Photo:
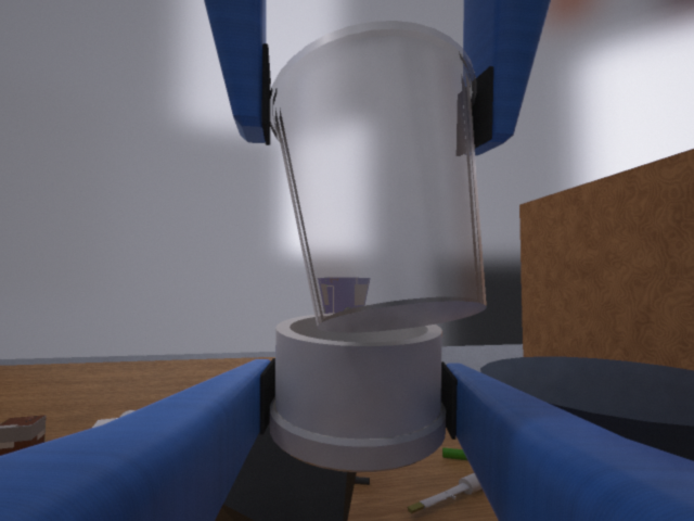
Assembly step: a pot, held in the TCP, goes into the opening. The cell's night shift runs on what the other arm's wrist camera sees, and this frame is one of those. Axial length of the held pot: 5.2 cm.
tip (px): [400, 319]
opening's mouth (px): [358, 325]
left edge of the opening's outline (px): [291, 324]
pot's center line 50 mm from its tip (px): [371, 116]
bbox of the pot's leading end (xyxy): [317, 301, 485, 332]
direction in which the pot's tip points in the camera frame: [0.10, 0.95, -0.30]
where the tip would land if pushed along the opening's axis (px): [399, 357]
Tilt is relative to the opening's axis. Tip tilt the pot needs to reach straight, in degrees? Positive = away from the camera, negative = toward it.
+19°
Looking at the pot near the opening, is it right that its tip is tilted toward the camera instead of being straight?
Yes
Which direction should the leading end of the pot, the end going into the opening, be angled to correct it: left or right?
left
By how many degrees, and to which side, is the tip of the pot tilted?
8° to the right
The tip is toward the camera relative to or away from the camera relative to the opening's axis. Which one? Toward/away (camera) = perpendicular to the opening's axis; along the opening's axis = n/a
toward
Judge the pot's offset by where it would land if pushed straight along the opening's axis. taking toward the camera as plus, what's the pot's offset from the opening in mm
+32 mm
